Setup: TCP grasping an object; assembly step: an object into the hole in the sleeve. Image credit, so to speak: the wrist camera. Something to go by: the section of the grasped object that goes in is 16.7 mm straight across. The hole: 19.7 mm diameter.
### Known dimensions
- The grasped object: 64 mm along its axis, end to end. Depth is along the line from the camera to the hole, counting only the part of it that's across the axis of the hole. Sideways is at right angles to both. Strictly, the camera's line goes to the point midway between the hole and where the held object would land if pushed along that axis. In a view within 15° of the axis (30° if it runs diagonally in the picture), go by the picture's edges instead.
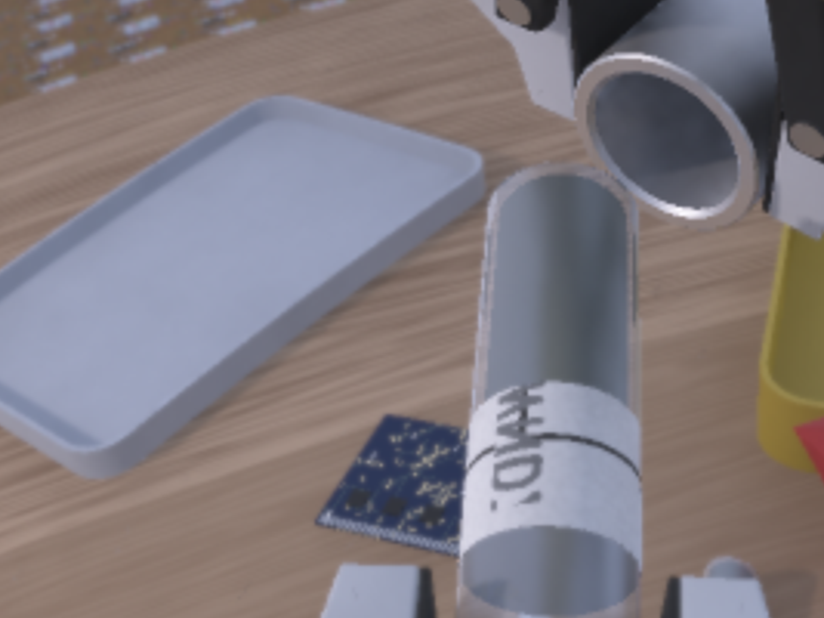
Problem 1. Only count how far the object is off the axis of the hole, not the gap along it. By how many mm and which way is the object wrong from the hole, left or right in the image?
3.0 mm left

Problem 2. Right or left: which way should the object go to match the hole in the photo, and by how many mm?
Right, 3.0 mm

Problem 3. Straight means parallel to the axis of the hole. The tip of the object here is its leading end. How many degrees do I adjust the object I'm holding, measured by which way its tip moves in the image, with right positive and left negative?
27.7°

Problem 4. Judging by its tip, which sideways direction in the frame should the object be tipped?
Right

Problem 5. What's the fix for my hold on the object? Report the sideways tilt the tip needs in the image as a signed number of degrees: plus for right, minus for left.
27.7°

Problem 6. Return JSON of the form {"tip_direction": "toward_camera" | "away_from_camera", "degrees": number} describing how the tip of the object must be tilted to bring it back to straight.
{"tip_direction": "toward_camera", "degrees": 18.0}

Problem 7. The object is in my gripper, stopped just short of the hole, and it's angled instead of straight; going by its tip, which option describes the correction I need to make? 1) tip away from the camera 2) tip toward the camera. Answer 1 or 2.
2
